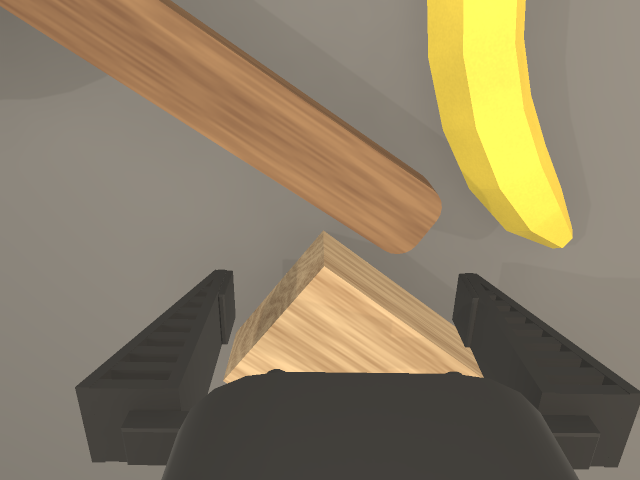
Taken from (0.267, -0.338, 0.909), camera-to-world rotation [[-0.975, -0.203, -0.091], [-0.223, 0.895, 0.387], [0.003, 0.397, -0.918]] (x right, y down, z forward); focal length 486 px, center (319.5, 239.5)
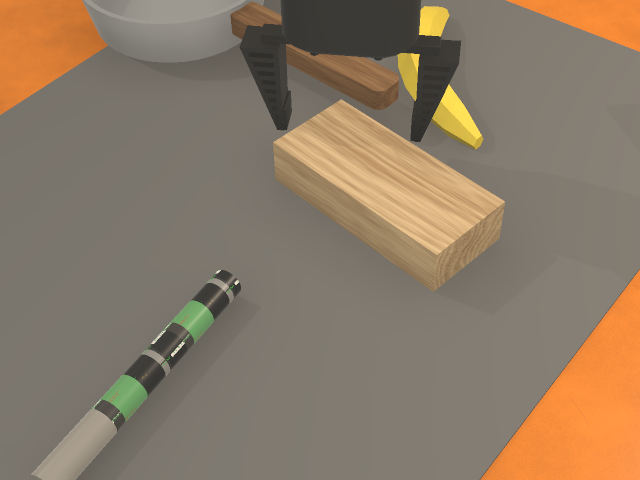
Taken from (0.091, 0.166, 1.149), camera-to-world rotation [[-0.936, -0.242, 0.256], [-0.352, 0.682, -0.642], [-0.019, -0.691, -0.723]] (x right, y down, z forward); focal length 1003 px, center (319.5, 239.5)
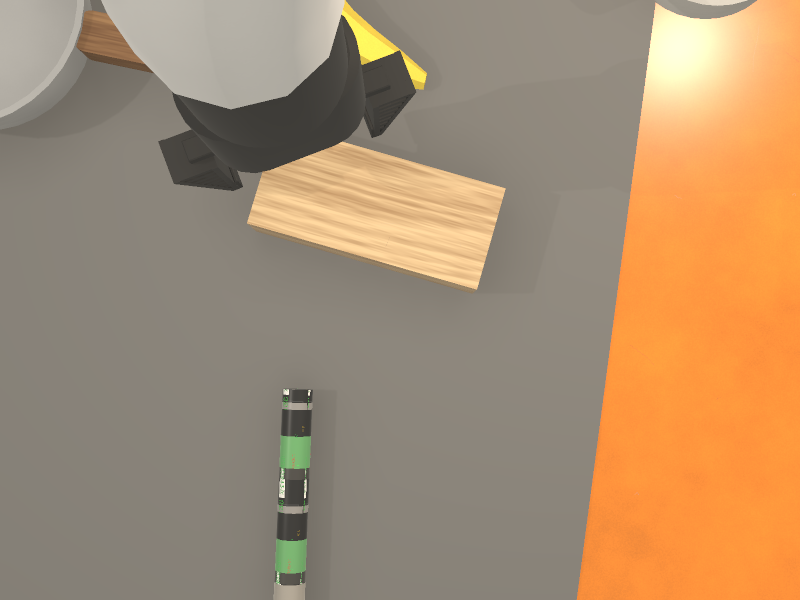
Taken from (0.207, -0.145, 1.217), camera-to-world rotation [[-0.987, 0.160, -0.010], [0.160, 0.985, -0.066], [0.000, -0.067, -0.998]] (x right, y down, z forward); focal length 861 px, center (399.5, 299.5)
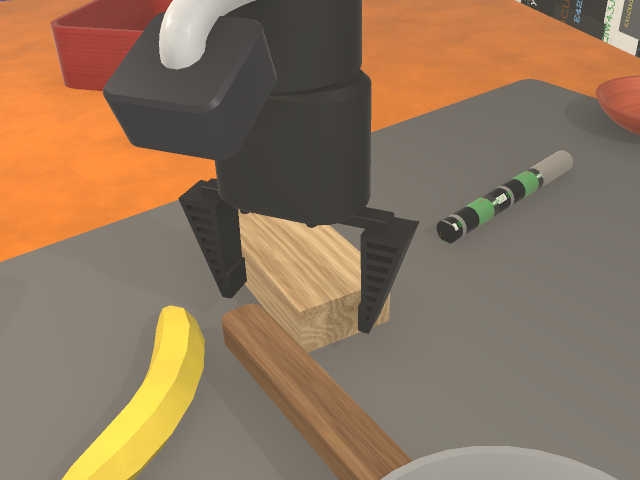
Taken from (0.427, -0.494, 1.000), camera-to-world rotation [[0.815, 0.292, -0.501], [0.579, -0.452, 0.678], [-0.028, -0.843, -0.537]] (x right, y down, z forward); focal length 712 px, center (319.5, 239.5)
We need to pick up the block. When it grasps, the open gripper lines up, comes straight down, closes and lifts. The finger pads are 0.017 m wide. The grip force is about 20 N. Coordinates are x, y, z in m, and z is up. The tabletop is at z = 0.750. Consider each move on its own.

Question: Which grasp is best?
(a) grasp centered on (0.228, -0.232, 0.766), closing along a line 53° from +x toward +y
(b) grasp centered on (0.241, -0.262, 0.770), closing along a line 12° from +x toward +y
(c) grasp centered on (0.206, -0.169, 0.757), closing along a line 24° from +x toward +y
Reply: (a)
